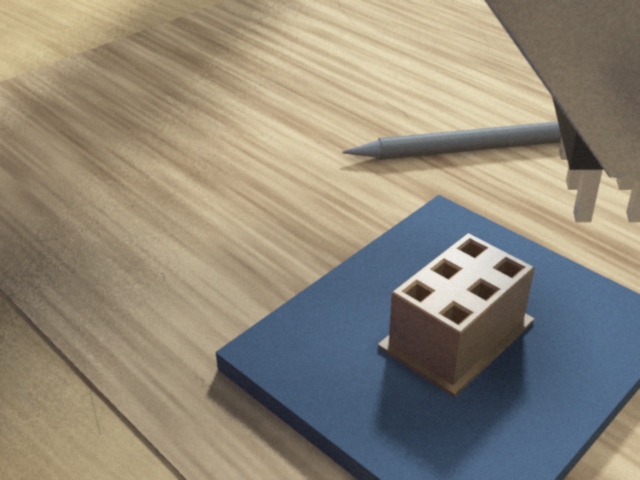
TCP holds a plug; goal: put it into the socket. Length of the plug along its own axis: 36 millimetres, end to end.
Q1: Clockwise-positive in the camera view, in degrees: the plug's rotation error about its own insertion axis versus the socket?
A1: -39°
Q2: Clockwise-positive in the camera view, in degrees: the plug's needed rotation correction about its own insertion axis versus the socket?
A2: 39°
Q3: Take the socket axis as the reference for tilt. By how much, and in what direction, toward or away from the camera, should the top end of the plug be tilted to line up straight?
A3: 4° away from the camera
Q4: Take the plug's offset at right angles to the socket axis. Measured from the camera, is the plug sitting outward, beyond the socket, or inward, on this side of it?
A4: Outward
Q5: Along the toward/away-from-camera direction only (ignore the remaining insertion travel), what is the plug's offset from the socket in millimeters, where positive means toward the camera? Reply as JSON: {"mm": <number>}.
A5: {"mm": -10.3}
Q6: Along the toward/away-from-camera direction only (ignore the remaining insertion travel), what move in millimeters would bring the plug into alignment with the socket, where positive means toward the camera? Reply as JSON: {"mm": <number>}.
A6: {"mm": 10.3}
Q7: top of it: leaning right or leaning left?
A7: left
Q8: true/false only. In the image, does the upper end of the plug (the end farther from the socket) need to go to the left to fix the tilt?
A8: false
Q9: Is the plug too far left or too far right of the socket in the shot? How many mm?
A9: Right, 28.1 mm
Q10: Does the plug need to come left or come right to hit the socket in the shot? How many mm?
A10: Left, 28.1 mm
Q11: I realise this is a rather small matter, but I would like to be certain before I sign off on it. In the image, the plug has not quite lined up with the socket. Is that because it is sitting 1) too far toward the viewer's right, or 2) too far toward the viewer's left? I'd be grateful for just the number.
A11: 1
